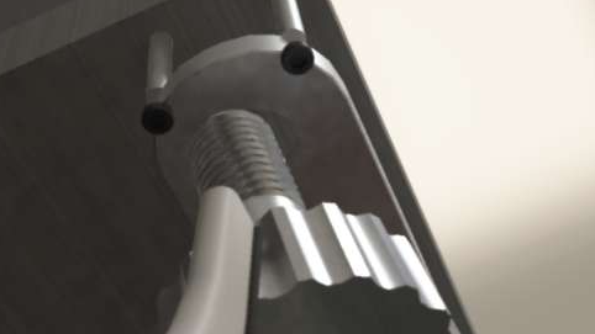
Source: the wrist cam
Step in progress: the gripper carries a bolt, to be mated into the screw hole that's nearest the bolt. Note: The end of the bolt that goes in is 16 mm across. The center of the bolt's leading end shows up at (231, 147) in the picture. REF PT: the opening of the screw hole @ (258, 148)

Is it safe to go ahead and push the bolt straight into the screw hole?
Not yet. Tilt the bolt's rear end 7° to the left, pivoting on its leading end. Move the bolt 5.0 mm to the right and 9.2 mm away from the viewer. Then guide it straight in.
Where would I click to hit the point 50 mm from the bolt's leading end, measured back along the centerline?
(293, 325)
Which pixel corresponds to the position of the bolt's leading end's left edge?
(191, 154)
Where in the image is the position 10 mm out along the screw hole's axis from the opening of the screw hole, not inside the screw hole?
(262, 175)
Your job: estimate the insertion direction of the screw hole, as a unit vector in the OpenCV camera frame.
[-0.11, -0.53, 0.84]
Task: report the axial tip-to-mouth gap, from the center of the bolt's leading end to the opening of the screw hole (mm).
14.3 mm
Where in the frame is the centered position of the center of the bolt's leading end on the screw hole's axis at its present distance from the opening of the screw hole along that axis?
(263, 187)
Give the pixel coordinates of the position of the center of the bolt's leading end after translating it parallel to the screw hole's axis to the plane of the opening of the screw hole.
(227, 109)
